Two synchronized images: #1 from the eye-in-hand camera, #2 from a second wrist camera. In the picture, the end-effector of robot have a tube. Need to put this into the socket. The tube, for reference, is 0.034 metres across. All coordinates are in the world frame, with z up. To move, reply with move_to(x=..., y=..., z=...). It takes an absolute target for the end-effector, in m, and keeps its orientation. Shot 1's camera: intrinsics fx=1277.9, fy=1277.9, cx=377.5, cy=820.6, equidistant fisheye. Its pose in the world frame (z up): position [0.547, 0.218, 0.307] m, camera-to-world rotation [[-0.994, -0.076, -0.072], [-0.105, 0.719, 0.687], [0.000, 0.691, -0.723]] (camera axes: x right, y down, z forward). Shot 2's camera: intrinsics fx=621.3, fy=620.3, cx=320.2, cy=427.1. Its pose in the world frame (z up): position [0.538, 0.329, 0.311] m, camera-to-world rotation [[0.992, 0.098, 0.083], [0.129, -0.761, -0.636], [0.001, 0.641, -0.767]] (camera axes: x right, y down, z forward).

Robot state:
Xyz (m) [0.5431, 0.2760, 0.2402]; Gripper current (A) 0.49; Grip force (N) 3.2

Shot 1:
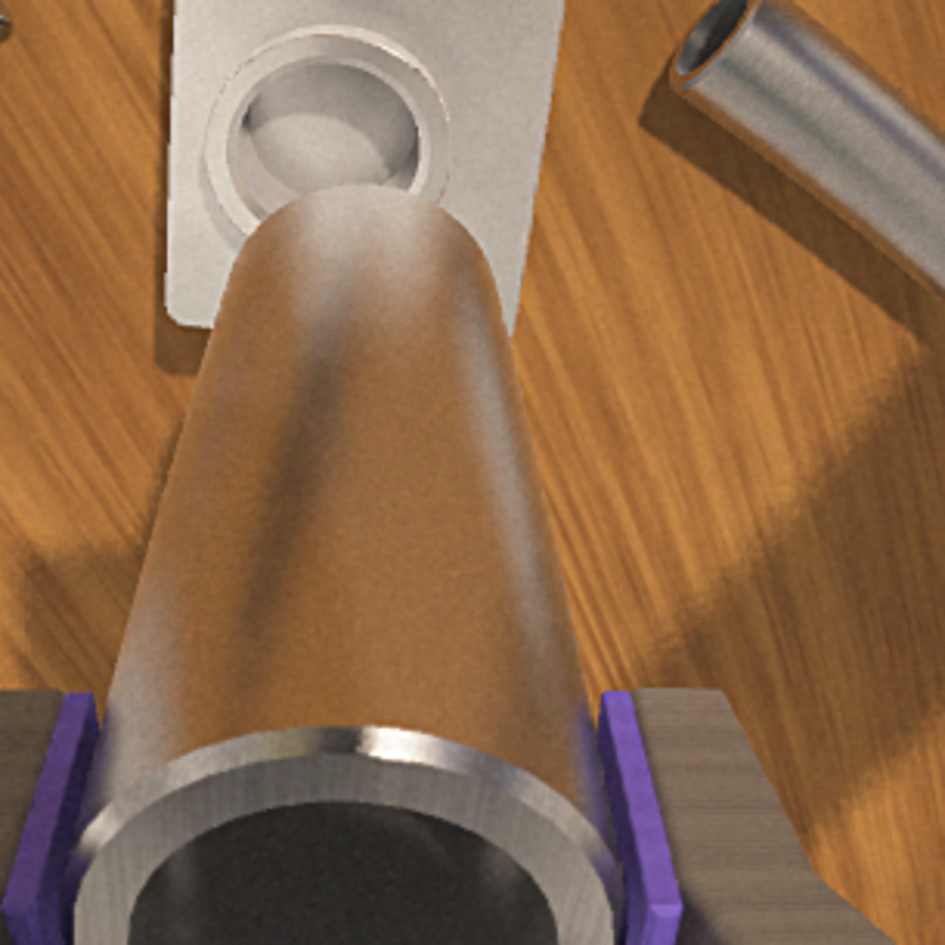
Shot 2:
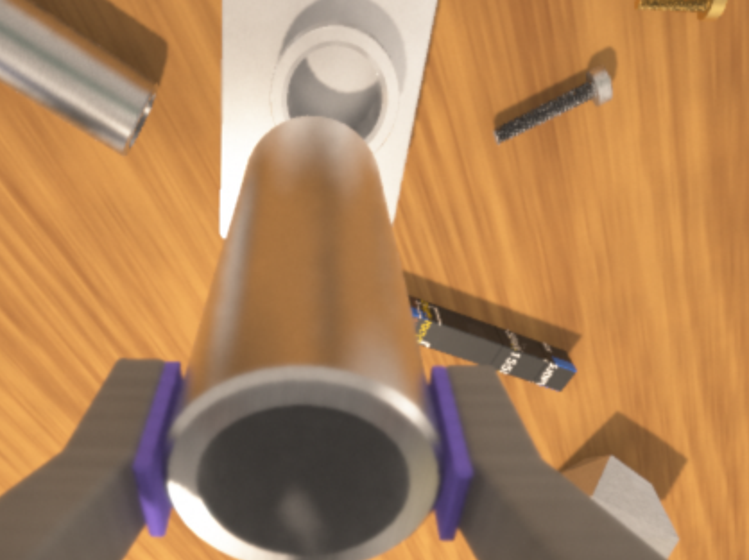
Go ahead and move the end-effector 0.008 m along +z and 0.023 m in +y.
move_to(x=0.5431, y=0.2990, z=0.2482)

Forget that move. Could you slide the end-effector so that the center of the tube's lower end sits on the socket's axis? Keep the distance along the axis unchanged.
move_to(x=0.5501, y=0.2774, z=0.2402)
